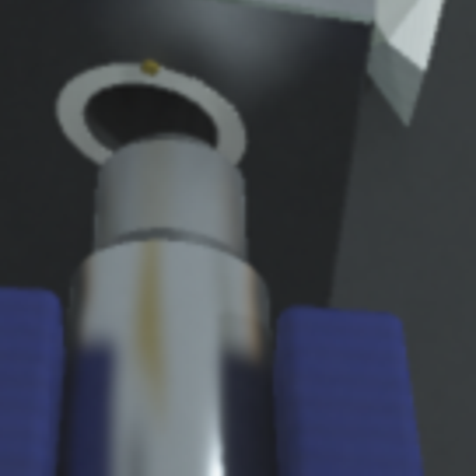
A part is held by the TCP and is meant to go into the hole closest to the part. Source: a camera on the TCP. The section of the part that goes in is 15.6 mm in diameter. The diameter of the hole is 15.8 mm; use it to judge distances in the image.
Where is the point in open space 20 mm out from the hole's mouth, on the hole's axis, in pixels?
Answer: x=120, y=300

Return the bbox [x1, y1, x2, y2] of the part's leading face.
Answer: [121, 133, 220, 191]

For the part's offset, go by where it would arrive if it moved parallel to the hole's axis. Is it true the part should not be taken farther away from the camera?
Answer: No

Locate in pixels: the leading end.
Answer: x=170, y=162

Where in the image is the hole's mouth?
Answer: x=150, y=126

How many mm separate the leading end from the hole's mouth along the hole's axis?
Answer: 6.0 mm

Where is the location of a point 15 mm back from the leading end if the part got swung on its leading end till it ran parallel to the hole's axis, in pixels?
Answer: x=149, y=300

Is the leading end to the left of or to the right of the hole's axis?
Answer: right

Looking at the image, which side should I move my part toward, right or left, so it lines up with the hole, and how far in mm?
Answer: Left, 2.9 mm

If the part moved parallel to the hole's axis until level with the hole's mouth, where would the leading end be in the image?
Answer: x=177, y=114

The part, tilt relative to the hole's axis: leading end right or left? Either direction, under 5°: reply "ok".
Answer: left

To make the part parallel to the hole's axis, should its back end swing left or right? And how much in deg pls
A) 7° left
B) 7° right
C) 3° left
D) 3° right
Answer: A

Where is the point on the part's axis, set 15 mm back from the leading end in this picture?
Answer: x=168, y=304
